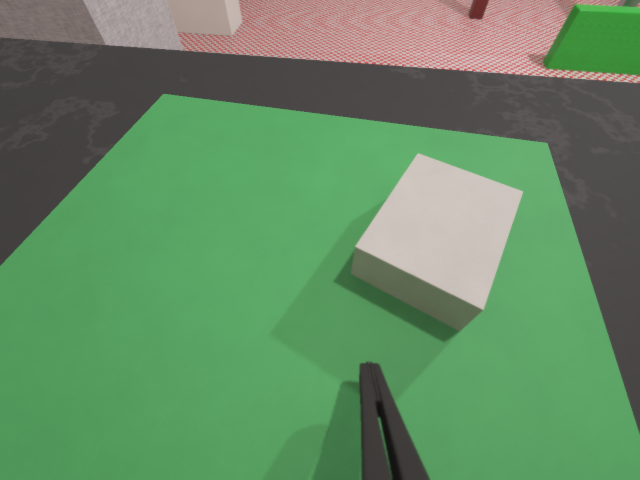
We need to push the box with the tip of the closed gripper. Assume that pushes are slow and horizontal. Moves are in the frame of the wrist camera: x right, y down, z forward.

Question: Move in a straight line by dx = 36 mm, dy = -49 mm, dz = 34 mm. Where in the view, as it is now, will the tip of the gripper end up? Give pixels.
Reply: [427, 247]

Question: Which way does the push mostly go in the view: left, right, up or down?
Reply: up

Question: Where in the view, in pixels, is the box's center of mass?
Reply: [436, 232]

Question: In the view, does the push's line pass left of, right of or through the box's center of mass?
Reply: Through it

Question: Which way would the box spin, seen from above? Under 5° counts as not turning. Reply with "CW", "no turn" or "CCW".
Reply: no turn
